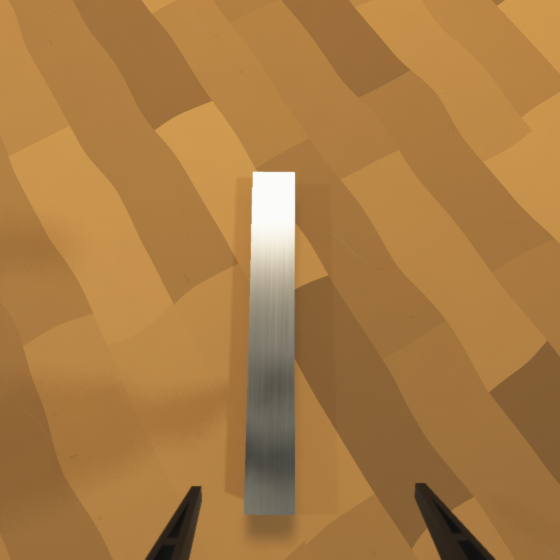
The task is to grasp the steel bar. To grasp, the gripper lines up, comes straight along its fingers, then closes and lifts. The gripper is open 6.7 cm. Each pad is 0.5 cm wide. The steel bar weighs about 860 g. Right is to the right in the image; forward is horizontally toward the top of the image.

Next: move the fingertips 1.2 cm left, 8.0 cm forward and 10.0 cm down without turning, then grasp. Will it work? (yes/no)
yes

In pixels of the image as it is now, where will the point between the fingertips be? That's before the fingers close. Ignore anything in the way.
(273, 300)

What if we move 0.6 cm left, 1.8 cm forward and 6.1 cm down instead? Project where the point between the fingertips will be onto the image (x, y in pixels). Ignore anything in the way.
(285, 412)

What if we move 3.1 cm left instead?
(209, 491)

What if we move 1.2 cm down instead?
(305, 481)

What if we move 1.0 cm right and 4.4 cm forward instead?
(335, 348)
